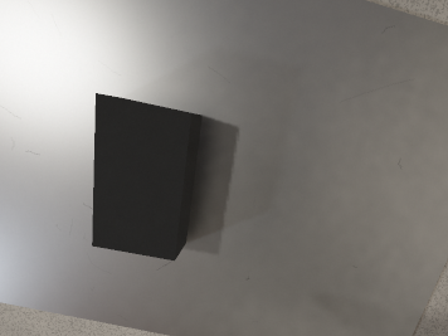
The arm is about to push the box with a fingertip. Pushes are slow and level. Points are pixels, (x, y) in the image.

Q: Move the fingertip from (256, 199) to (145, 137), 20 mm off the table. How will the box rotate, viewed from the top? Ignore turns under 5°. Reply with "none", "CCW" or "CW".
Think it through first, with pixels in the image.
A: In the image, it goes mostly left.
The center of mass is at (147, 179).
The push's line passes above the center of mass.
Pushing left, above the center of mass, turns it counterclockwise.
Answer: CCW
